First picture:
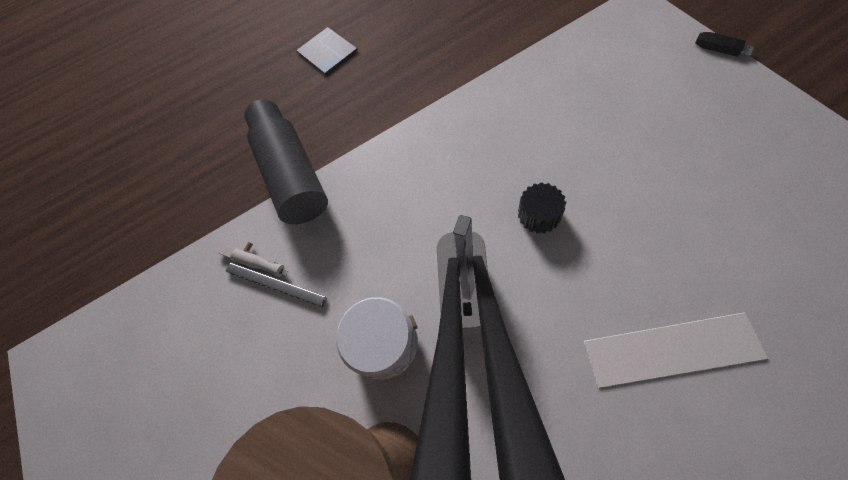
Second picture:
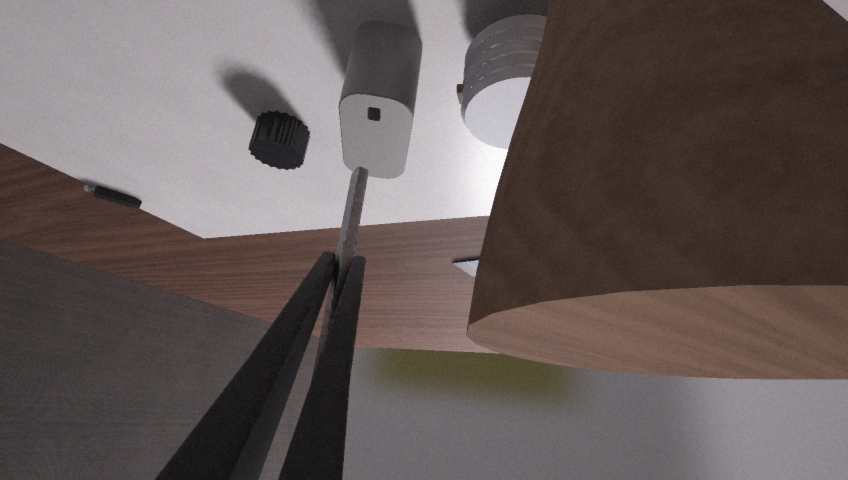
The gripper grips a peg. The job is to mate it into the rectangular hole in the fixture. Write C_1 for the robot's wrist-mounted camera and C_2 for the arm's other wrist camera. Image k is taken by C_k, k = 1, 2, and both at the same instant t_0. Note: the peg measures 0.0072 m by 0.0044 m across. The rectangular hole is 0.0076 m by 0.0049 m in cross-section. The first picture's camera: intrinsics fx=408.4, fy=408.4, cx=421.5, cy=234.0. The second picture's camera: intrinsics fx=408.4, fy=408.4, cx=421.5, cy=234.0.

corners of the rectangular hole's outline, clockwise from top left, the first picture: [462, 302], [471, 301], [472, 315], [463, 316]
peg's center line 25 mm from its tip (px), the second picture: [348, 235]
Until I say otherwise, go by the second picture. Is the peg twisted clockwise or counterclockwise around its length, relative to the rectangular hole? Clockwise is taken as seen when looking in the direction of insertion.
clockwise
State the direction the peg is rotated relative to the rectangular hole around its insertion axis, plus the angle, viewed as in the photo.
clockwise, 23°
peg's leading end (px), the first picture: [468, 292]
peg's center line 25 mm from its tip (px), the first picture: [467, 276]
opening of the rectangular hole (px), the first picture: [467, 309]
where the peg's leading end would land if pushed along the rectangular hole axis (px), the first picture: [469, 304]
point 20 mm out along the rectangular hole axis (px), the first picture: [466, 299]
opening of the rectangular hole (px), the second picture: [373, 114]
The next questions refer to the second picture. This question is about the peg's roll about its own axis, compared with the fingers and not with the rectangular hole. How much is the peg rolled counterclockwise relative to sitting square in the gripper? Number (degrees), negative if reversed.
-23
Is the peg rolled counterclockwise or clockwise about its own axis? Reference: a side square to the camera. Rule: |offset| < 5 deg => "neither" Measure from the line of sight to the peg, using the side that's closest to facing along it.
clockwise
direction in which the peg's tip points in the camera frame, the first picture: [0.13, 0.41, 0.90]
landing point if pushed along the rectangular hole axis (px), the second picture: [370, 117]
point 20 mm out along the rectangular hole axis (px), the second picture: [365, 159]
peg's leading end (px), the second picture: [360, 171]
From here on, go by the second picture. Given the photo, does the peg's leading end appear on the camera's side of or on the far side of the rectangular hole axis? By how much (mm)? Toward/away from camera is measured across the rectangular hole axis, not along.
2 mm to the far side
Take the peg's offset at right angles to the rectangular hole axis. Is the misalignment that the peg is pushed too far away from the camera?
Yes
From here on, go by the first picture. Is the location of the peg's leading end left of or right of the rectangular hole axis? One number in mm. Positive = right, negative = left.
1
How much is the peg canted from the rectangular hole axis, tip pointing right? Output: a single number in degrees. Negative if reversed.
0
